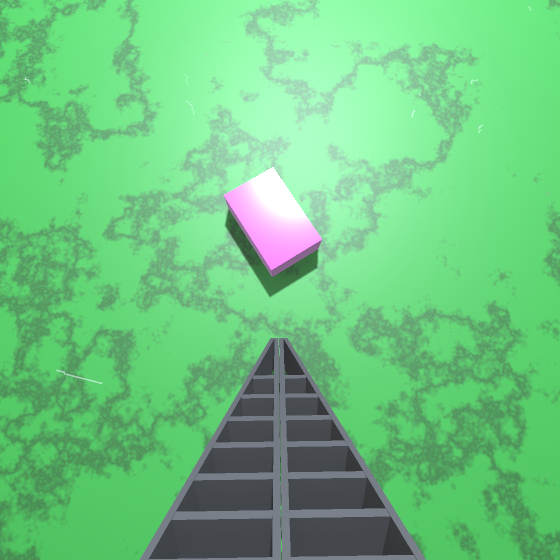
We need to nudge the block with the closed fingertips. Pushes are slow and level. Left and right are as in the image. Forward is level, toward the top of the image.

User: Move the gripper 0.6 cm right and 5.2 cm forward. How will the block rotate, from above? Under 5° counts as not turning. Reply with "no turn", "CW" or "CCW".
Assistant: CCW
